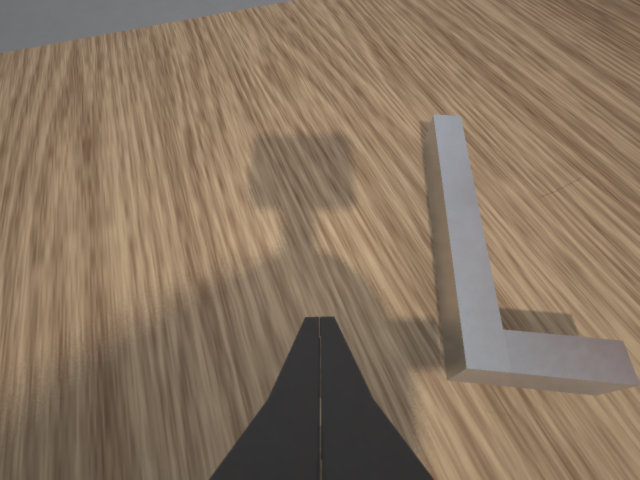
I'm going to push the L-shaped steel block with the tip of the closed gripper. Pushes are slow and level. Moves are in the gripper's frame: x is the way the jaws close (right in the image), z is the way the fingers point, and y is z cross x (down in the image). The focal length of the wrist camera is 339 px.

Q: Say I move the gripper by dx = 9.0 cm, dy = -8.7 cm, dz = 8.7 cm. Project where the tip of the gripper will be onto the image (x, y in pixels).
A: [472, 120]

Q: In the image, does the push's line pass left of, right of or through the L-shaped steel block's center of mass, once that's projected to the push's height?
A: Left of it

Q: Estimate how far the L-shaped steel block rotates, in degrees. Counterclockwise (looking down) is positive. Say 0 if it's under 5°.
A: -16
